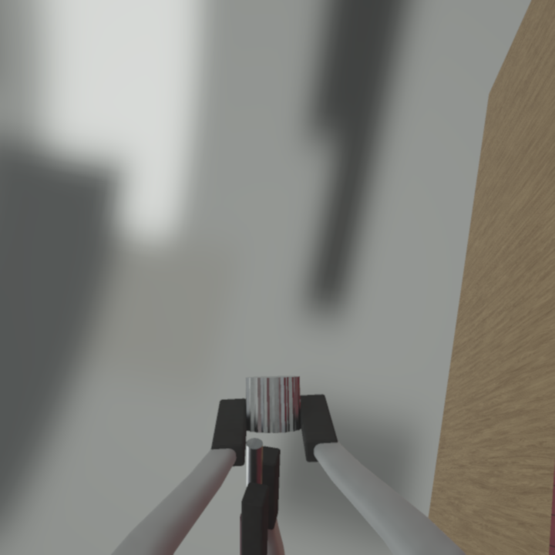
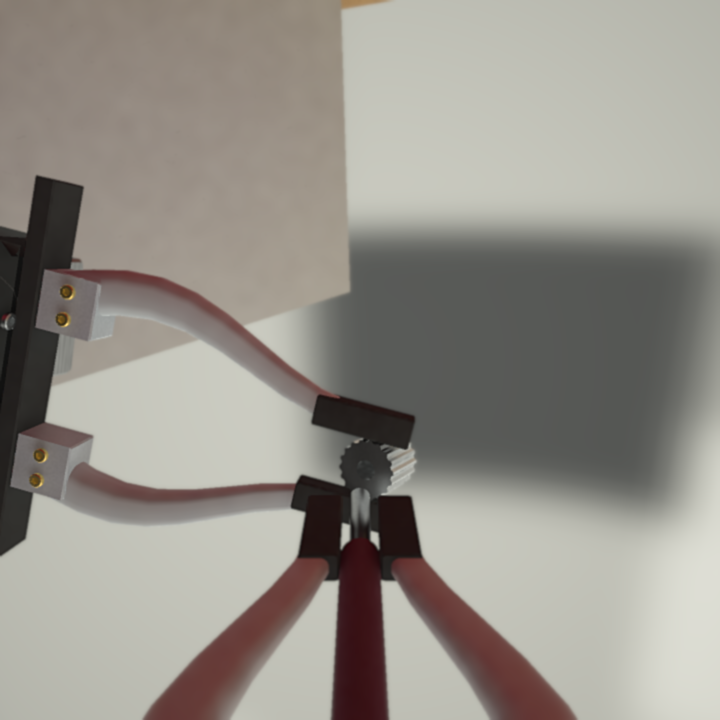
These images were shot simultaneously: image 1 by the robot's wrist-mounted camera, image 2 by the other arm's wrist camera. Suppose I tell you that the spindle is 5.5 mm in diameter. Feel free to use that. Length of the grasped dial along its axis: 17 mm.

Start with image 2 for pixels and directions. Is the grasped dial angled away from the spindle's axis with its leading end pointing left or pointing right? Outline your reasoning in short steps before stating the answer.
Leading end at (365,470)
10 mm back along its center line: (380,462)
If it were straight, that would be at (365,456)
The difference has a component of 15.4 px right
At about 3.3 px/mm, that's 15.4 / 3.3 = 4.7 mm
Its back end leans asin(4.7 / 10) = 28° that way, so its leading end points left
Final answer: Left
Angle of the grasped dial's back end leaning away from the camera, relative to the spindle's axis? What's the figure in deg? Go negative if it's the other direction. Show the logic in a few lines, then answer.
Leading end at (365,470)
10 mm back along its center line: (380,462)
If it were straight, that would be at (365,456)
The difference has a component of 4.5 px away from the camera
At about 3.07 px/mm, that's 4.5 / 3.07 = 1.5 mm
Its back end leans asin(1.5 / 10) = 9° that way, so its leading end points towards the camera
Final answer: 9
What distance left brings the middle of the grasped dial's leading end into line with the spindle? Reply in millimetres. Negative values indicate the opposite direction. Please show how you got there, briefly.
Leading end at (365,470), spindle at (360,497)
Gap along the axis ≈ 5.3 mm
Pushed straight on, it lands at (365,477)
Its miss has a component of 5.9 px right
Scale that way ≈ 3.55 px/mm
Offset = 5.9 / 3.55 = 1.7 mm
Final answer: 1.7
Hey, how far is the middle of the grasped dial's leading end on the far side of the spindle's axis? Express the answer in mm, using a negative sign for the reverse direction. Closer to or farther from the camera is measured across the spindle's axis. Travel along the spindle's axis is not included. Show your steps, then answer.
Image 2: leading end at (365,470), spindle at (360,497)
Image 1: leading end at (273,429), spindle at (254,443)
Let g be the gap along the axis, d the offset away from image 2's camera, and s the offset to the right in image 2
s ≈ 1.7 mm
In image 2 it looks 7.6 mm out along the axis: 0.45 g - 0.9 d + 0.01 s = 7.6
In image 1 it looks 4.3 mm out along the axis: 0.79 g + 0.16 d + 0.6 s = 4.3
Solving: g = 5.3 mm, d = -5.8 mm
Final answer: -5.8
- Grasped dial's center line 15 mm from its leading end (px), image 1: (272,381)
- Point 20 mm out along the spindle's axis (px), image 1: (255,389)
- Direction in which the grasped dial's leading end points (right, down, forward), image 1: [0.02, 0.98, -0.17]
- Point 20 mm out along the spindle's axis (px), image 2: (360,467)
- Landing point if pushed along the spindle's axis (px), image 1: (273,443)
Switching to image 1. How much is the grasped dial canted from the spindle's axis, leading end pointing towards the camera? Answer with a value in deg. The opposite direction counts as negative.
29
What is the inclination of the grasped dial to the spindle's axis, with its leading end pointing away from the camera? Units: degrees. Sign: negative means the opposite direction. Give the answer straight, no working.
-29
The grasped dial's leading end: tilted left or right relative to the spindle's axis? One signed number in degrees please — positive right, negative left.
2
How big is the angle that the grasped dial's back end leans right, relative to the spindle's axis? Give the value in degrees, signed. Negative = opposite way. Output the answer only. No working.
-2
